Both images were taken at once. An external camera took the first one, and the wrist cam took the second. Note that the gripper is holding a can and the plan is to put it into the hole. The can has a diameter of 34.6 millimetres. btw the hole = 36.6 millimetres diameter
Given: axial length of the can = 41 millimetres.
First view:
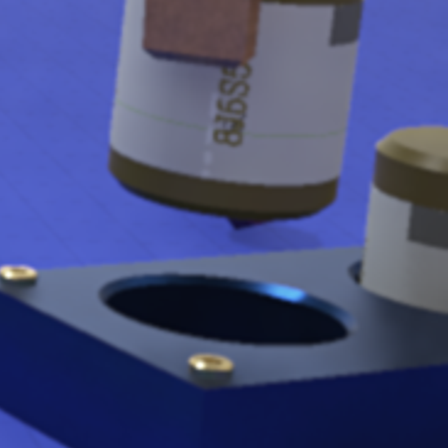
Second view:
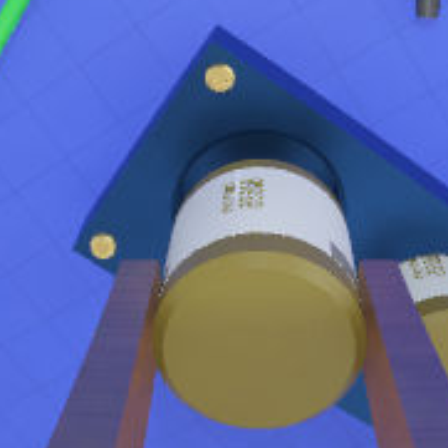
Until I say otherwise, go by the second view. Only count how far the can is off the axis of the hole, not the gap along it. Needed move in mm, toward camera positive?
-3 mm
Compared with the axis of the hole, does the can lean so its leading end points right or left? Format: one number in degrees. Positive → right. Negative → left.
1
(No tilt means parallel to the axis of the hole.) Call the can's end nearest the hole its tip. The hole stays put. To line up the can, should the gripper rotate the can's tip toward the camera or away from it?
Rotate the tip 2° away from the camera.
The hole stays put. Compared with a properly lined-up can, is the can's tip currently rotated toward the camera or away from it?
The tip is rotated 2° toward the camera.
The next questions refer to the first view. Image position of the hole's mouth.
(226, 308)
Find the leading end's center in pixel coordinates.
(219, 193)
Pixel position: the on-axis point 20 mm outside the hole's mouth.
(239, 181)
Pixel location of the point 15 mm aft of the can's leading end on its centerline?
(231, 98)
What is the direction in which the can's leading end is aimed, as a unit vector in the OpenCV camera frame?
[-0.08, 0.98, 0.18]
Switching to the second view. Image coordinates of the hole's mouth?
(259, 214)
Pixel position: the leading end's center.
(260, 236)
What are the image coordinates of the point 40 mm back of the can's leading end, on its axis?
(259, 350)
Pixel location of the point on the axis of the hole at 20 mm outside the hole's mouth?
(259, 254)
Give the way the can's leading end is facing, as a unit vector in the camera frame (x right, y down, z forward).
[0.02, -0.45, 0.89]
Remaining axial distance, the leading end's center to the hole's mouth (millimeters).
18 mm
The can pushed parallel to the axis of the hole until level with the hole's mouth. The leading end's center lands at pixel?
(259, 201)
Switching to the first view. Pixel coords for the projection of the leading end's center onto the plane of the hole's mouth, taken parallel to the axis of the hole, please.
(207, 304)
